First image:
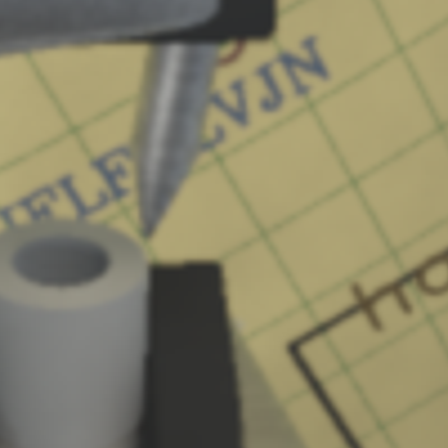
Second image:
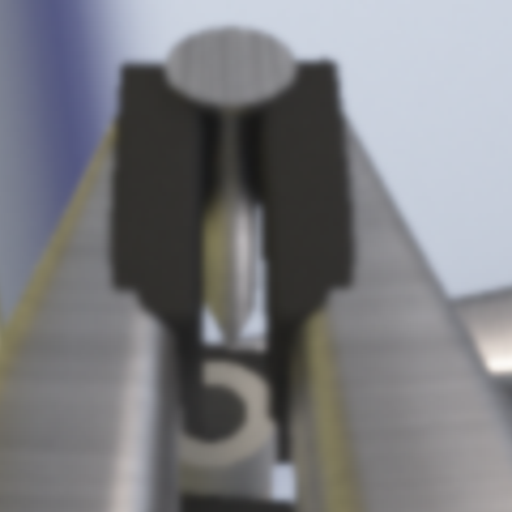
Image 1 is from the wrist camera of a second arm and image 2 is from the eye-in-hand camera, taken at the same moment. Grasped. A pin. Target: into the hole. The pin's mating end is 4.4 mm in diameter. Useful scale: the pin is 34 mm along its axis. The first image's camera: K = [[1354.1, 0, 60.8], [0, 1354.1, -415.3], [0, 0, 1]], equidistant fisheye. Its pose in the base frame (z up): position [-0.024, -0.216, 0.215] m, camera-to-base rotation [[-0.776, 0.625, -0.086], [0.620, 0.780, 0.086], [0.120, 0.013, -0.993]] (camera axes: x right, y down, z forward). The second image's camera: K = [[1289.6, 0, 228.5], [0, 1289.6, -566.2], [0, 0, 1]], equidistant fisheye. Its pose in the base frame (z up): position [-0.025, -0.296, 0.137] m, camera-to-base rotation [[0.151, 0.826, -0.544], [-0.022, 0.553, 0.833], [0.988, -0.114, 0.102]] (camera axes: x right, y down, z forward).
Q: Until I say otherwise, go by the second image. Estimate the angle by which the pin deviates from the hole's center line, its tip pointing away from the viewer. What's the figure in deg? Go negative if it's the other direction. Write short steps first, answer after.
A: If it were straight, the pin would be seen about 31° from end-on
It's seen about 39° from end-on
Its tail end leans 39 - 31 = 8° away from the viewer, so its tip points toward the viewer
=> -8
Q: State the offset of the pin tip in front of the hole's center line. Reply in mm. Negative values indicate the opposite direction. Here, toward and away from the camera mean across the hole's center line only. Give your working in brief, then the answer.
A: The second image: tip at (231, 347), hole at (210, 412)
The first image: tip at (147, 236), hole at (61, 261)
Let g be the gap along the axis, d the offset away from the second image's camera, and s the offset to the right in the second image
s ≈ 2.0 mm
In the second image it looks 6.2 mm out along the axis: 0.48 g + 0.88 d - 0.01 s = 6.2
In the first image it looks 1.6 mm out along the axis: 0.84 g + 0.01 d - 0.55 s = 1.6
Solving: g = 3.2 mm, d = 5.3 mm
=> -5.3
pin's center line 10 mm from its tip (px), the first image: (173, 101)
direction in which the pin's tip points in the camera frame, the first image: [-0.14, 0.99, 0.09]
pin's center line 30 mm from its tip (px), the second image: (230, 103)
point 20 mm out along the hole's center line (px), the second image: (205, 296)
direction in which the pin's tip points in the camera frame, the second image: [0.00, 0.98, 0.18]
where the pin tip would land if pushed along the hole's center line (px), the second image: (231, 363)
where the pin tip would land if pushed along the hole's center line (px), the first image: (146, 275)
